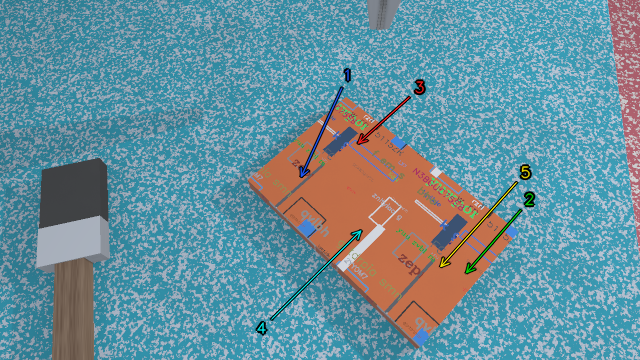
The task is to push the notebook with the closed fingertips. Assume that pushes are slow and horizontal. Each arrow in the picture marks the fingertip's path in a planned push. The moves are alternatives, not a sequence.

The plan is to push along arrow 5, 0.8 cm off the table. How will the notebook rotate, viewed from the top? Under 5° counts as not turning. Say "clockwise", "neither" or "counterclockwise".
clockwise

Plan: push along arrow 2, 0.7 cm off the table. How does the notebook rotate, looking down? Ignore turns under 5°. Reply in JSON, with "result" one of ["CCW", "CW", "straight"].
{"result": "CW"}
